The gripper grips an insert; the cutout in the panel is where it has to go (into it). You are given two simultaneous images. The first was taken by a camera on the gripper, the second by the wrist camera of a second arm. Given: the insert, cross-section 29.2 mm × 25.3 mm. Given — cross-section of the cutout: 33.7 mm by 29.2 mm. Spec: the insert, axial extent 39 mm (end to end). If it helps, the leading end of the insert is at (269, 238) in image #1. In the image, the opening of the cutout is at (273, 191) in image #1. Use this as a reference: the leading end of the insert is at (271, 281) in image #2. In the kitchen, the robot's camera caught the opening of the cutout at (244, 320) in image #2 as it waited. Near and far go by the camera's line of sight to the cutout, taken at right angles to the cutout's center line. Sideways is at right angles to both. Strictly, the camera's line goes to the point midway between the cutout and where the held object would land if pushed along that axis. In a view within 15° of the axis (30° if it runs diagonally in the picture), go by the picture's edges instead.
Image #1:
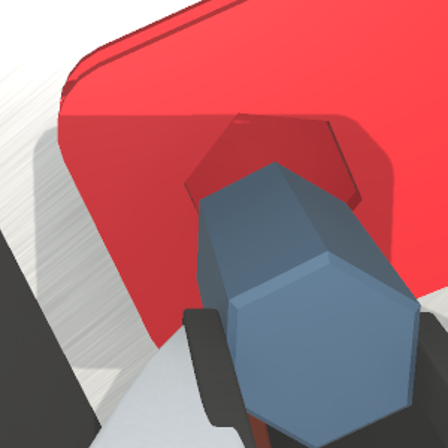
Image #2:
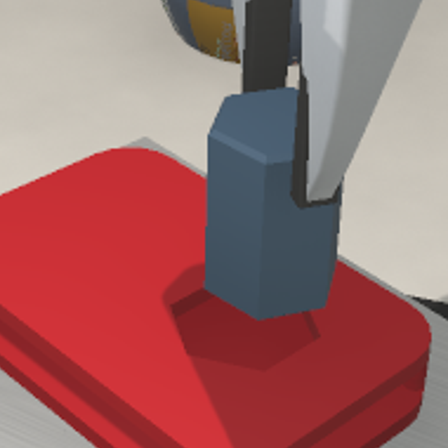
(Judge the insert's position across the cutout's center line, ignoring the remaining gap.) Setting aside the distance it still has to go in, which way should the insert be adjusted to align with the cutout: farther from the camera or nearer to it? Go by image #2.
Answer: Farther

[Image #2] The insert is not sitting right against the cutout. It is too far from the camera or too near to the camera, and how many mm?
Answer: Too near to the camera, by 1.0 mm.

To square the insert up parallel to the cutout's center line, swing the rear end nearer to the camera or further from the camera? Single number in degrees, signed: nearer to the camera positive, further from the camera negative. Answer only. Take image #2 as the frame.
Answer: -1

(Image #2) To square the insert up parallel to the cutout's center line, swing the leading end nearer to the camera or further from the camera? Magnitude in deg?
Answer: 1° nearer

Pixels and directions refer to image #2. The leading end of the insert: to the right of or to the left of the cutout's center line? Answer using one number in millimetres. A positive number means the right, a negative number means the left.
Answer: +5.1

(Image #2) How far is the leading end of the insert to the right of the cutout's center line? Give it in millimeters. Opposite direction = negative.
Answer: +5.1

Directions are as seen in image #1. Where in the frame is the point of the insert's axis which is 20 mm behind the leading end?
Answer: (292, 290)

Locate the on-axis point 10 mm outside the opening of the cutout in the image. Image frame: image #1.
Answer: (284, 211)

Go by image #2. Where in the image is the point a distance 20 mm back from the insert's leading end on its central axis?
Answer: (275, 202)

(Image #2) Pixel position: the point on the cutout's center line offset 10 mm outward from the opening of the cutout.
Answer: (246, 283)

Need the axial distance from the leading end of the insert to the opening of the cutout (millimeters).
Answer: 11.8

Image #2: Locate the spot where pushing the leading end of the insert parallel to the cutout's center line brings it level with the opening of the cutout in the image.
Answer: (268, 324)

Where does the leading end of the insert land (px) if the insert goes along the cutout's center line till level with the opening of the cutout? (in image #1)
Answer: (257, 213)

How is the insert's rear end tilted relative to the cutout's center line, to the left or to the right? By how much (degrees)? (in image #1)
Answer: 0°
